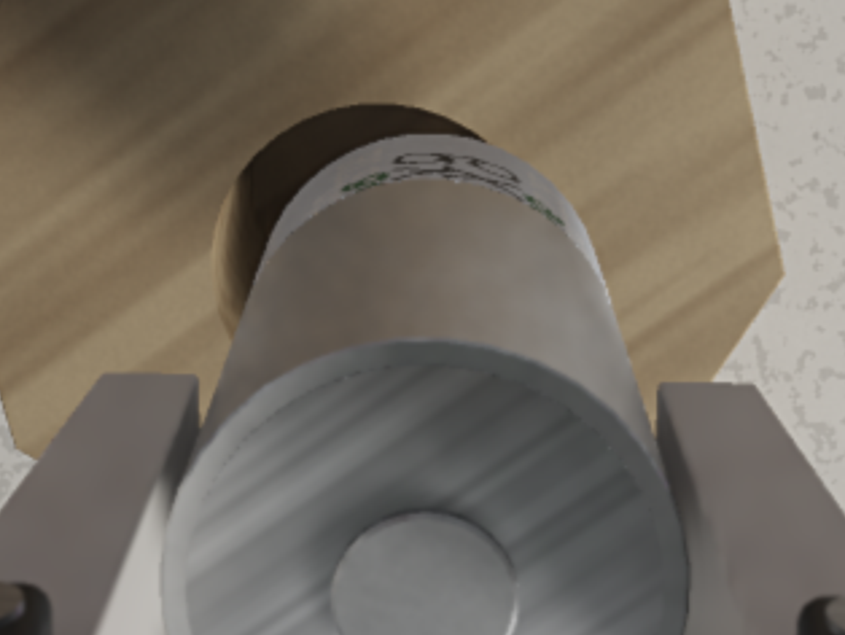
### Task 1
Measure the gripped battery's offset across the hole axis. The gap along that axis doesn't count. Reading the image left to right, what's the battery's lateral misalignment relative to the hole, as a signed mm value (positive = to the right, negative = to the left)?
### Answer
+5.3 mm
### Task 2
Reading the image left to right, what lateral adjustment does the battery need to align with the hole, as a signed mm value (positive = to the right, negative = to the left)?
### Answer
-5.3 mm
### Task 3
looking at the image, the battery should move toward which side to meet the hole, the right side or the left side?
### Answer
the left side
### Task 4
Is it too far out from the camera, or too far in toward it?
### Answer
Too far in toward the camera, 2.1 mm.
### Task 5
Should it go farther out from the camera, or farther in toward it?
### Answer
Farther out from the camera, 2.1 mm.
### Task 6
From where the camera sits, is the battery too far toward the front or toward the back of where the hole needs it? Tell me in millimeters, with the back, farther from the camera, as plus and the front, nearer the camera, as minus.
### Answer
-2.1 mm
